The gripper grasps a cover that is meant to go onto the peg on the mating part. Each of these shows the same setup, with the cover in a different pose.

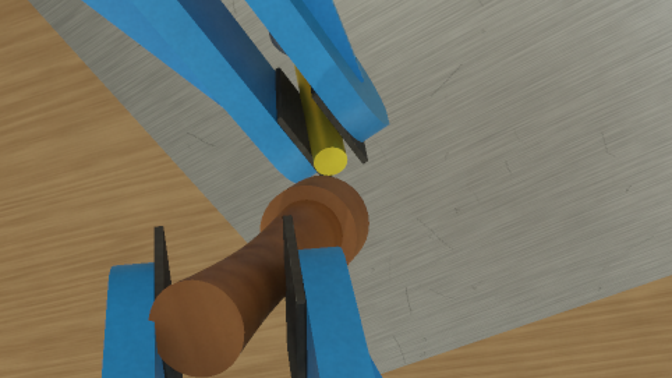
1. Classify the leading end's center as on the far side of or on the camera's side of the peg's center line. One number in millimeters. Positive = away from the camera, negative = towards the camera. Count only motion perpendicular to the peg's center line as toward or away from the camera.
+2.2

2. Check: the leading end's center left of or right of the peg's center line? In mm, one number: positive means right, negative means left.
-3.0

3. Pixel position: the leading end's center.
(323,222)

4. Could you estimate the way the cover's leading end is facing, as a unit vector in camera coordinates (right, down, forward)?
[0.29, -0.28, 0.91]

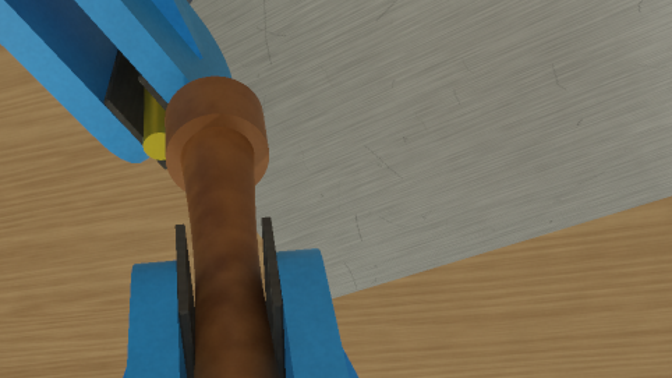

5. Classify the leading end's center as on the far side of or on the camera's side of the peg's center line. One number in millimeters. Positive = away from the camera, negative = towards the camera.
-6.6

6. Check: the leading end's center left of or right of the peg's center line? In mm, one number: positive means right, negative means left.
+7.8

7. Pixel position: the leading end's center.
(214,118)

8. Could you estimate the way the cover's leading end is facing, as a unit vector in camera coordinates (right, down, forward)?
[-0.07, -0.70, 0.71]

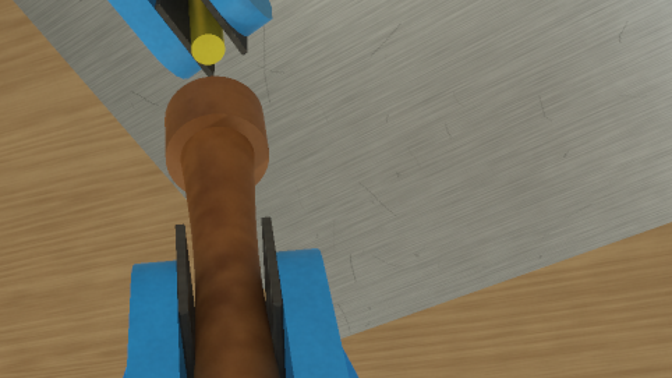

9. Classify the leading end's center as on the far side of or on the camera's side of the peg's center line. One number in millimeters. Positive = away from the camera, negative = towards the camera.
0.0

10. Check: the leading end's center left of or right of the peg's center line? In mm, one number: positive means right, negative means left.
0.0

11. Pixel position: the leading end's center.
(214,118)

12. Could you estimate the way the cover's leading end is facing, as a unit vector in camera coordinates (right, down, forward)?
[-0.07, -0.70, 0.71]

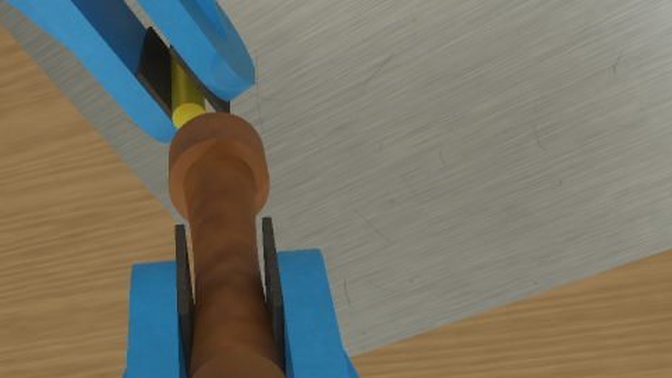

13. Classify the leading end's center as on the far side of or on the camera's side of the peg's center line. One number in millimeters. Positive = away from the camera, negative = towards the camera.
0.0

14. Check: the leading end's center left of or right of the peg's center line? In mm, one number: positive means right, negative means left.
+3.6

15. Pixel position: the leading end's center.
(216,156)

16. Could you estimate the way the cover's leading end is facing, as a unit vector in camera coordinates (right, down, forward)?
[-0.06, -0.56, 0.83]

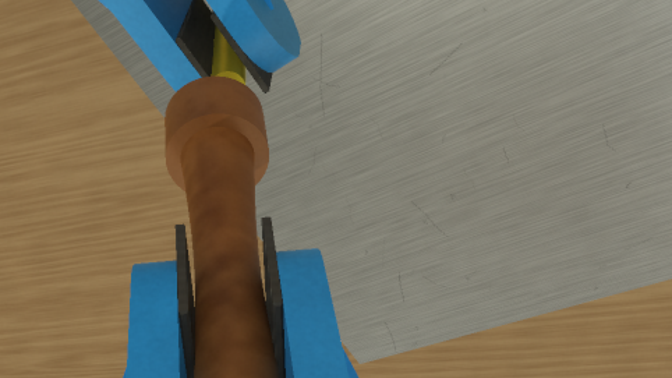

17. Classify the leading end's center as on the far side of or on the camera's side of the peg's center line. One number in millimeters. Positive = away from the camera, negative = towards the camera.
-1.2

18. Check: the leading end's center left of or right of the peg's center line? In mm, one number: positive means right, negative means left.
-1.7

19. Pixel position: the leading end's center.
(214,118)

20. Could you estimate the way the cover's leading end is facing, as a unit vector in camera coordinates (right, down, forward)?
[-0.07, -0.70, 0.71]

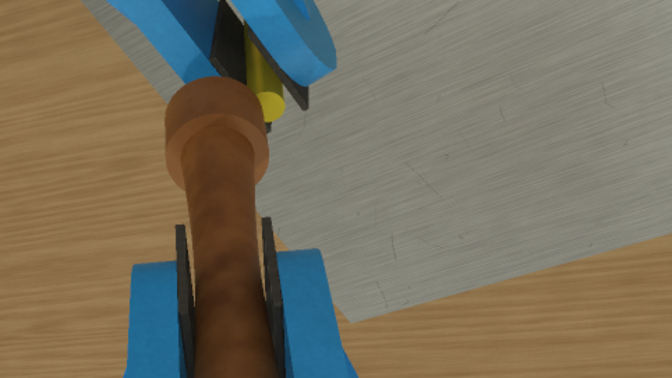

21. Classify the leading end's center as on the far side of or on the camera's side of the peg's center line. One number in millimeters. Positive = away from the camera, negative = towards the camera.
+1.1

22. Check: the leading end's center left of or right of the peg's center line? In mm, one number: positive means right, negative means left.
-7.5

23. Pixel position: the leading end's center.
(214,118)

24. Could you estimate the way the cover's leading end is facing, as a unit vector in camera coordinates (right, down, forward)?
[-0.07, -0.70, 0.71]

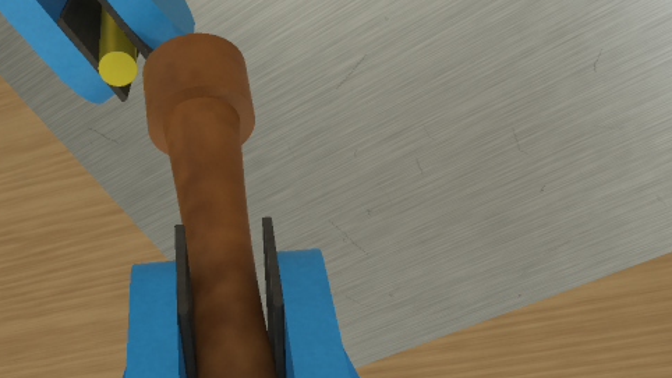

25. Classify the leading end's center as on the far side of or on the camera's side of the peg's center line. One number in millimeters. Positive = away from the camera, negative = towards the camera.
-1.4

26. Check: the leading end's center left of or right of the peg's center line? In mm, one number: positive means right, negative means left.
+10.4

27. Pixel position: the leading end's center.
(194,71)

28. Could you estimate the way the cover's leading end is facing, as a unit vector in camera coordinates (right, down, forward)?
[-0.13, -0.85, 0.52]

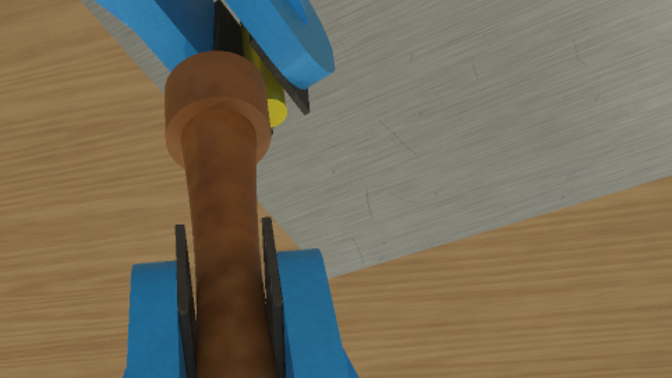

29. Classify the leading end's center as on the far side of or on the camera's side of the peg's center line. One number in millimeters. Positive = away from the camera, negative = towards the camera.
-6.6

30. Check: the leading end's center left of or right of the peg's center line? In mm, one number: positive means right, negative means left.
-7.3

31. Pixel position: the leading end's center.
(215,91)

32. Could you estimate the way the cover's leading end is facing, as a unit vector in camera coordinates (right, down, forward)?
[-0.07, -0.79, 0.61]
